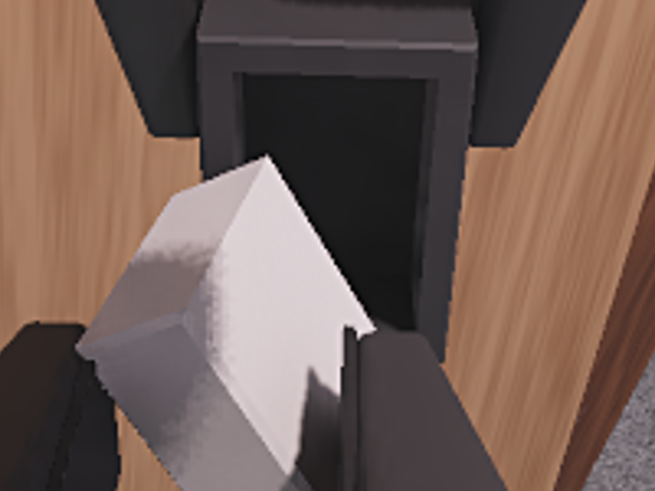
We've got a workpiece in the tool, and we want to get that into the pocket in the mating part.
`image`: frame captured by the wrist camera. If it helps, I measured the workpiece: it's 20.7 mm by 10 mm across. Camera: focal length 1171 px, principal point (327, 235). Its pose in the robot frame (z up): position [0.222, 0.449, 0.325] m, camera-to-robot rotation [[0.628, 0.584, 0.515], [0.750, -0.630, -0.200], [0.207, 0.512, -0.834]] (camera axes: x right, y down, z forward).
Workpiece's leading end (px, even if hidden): (281, 266)
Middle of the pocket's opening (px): (331, 216)
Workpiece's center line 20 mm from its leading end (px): (217, 412)
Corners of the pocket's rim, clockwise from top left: (232, 72), (439, 78), (416, 340), (237, 335)
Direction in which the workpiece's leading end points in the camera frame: [0.21, -0.53, 0.82]
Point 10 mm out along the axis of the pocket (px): (330, 280)
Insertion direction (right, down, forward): [0.01, -0.55, 0.83]
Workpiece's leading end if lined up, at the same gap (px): (330, 241)
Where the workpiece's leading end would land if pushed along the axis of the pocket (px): (283, 241)
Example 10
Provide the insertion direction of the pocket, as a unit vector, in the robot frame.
[0.11, 0.19, -0.98]
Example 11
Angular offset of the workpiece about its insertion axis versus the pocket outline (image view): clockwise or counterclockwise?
counterclockwise
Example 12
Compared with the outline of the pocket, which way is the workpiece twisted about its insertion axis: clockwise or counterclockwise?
It's twisted counterclockwise.
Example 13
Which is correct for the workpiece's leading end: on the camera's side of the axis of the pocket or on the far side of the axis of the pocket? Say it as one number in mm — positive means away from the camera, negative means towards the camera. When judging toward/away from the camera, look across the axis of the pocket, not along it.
3.0
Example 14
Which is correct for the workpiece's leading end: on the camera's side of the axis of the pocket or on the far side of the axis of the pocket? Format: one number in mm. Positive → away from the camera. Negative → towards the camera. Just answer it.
3.0
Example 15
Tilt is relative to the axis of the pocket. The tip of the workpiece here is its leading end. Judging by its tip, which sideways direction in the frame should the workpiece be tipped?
Left
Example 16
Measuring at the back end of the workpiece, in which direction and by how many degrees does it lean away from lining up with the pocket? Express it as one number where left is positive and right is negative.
+12°
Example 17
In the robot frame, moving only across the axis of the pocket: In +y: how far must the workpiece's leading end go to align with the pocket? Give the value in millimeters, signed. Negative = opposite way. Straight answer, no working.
5.0
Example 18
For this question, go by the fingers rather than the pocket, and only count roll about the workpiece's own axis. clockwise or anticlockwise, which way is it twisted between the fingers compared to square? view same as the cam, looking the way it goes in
anticlockwise
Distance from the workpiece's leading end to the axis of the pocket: 5.2 mm
